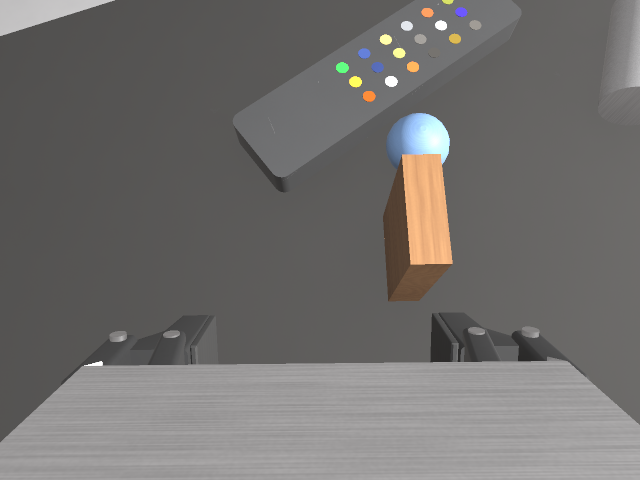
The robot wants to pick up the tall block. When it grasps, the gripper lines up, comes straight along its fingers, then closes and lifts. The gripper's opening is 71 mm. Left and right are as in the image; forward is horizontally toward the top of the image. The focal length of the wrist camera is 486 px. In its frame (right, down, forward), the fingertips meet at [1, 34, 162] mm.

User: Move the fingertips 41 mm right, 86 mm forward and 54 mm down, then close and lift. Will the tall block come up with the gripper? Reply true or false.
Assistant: true

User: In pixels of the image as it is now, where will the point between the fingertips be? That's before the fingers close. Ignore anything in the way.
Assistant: [406, 179]
